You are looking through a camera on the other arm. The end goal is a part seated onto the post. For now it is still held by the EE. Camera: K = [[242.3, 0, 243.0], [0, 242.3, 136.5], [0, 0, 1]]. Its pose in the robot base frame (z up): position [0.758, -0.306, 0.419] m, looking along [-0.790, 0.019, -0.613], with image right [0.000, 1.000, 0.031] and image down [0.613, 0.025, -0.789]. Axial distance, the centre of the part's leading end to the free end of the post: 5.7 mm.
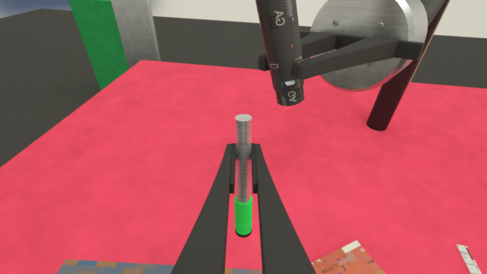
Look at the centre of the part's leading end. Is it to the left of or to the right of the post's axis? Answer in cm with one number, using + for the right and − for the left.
2.7
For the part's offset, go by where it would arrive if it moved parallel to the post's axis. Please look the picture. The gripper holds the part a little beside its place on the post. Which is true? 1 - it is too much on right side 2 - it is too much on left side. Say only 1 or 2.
1
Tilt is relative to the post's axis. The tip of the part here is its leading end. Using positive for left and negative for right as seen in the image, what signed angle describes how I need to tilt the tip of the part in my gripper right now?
13°
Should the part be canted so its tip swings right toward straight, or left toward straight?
Left
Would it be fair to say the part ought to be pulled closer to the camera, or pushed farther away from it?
pulled
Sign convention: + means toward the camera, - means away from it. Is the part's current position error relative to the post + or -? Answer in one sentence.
The error is -.
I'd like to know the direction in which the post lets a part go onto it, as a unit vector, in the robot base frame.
[0.13, 0.03, -0.99]
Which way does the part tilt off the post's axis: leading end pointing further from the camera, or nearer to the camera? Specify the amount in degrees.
further, 4°
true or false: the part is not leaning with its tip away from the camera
false
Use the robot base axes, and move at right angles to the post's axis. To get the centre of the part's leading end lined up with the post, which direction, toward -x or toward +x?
+x
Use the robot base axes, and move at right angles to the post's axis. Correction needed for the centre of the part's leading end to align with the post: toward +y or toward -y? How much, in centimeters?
-y, 2.8 cm
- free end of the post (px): [243, 117]
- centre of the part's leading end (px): [290, 99]
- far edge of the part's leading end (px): [289, 93]
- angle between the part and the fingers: 101°
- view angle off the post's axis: 64°
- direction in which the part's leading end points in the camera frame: [0.24, 0.81, 0.53]
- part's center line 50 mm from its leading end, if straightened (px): [300, 4]
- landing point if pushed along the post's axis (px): [289, 108]
